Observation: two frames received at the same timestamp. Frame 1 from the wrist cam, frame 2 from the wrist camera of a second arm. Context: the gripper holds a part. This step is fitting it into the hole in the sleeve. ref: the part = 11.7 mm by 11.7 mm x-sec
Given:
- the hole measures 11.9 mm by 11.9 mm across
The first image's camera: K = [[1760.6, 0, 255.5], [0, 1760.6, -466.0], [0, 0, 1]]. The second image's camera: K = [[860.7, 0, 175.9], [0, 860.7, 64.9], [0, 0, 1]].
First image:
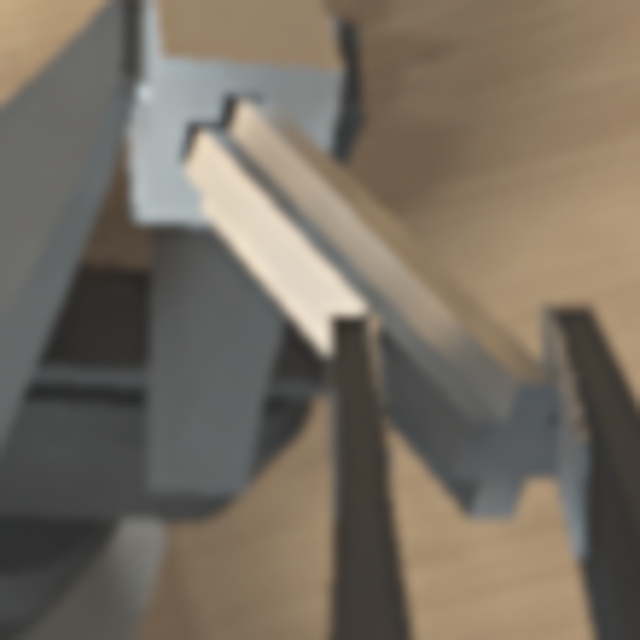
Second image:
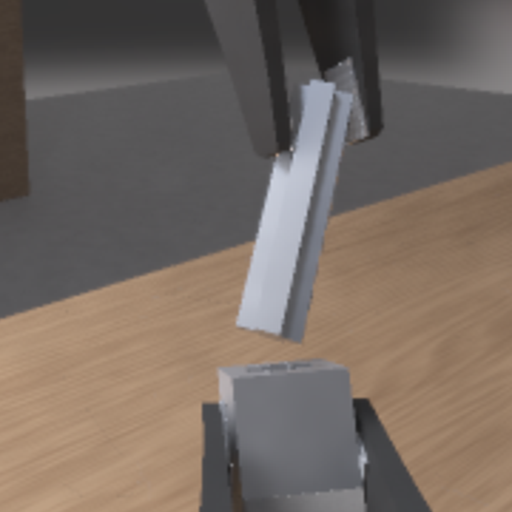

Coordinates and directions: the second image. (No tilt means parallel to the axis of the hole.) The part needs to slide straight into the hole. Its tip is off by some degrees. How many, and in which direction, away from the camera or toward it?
9 degrees, toward the camera.
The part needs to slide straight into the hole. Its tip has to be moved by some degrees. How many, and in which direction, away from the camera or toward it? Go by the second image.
9 degrees, away from the camera.
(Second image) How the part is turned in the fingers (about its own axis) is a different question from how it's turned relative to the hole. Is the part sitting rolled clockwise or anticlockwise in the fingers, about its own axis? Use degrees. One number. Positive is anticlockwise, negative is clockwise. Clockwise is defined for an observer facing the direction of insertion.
-25
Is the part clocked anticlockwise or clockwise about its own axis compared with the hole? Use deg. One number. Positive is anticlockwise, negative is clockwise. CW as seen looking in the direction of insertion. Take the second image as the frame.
-15
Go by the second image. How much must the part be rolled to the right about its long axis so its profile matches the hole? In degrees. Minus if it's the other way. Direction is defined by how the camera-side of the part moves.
15
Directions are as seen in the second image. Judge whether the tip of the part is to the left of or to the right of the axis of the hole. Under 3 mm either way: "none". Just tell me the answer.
none
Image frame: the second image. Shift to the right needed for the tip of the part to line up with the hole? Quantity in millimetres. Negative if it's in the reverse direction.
1.2
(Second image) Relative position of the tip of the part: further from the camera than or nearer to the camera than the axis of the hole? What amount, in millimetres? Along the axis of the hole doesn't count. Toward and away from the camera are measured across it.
1.9 mm further
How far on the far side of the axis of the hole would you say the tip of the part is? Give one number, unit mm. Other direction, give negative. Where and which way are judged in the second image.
1.9
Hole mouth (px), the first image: (239, 145)
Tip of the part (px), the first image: (240, 157)
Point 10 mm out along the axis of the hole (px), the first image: (251, 204)
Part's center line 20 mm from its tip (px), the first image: (340, 263)
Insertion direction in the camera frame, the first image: [-0.12, -0.26, 0.96]
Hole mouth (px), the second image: (279, 367)
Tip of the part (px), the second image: (269, 335)
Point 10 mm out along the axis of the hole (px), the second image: (273, 307)
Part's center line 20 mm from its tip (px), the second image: (293, 226)
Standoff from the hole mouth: 5.3 mm
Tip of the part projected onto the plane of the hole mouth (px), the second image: (272, 366)
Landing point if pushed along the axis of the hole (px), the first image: (234, 127)
